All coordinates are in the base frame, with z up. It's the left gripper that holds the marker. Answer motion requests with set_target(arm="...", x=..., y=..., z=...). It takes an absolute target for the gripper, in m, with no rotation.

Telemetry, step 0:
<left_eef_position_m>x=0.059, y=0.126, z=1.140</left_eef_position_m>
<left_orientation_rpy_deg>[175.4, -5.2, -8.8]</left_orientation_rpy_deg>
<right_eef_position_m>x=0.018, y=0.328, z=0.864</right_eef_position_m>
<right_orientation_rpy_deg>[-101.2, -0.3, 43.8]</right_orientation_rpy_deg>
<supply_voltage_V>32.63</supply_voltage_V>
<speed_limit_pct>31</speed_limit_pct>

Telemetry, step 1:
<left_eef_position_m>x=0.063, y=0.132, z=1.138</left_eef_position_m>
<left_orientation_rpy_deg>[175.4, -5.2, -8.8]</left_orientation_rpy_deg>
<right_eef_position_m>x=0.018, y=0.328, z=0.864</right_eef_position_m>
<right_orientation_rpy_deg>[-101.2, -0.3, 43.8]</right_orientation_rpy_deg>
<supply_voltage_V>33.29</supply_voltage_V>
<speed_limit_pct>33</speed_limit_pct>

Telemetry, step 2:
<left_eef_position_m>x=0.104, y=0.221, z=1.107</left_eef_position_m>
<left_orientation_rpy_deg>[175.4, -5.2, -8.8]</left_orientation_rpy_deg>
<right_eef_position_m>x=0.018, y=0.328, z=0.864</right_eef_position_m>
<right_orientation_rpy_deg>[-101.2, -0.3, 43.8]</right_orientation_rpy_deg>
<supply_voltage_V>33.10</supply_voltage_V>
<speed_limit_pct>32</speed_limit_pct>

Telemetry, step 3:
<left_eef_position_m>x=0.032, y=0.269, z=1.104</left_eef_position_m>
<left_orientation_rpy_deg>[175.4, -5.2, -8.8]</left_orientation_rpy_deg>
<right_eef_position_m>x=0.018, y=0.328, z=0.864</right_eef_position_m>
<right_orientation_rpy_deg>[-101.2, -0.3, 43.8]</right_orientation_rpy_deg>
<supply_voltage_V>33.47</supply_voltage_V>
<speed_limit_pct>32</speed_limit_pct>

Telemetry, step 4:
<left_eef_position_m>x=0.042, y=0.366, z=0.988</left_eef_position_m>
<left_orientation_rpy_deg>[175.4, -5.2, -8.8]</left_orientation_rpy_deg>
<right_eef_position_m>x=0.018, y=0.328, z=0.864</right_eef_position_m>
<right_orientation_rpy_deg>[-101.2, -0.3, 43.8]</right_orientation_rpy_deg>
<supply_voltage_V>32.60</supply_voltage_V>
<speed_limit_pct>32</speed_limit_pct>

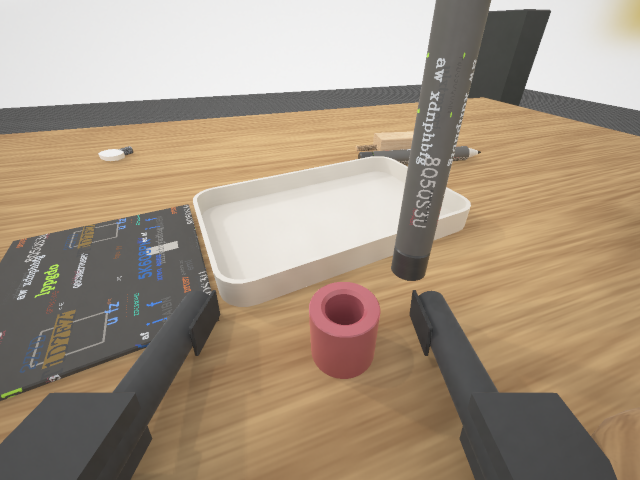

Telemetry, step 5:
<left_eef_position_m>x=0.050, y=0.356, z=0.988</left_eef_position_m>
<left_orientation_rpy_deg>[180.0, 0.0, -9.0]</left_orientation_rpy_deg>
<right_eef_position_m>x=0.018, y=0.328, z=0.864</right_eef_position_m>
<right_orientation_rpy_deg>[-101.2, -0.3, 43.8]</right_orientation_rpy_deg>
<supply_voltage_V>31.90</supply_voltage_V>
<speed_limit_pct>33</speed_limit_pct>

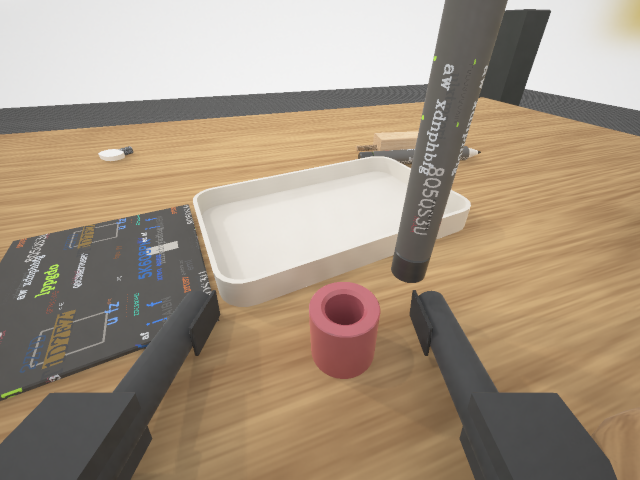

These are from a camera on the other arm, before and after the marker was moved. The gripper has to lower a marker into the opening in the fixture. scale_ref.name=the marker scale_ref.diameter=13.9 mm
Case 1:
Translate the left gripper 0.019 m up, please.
set_target(arm="left", x=0.050, y=0.356, z=1.007)
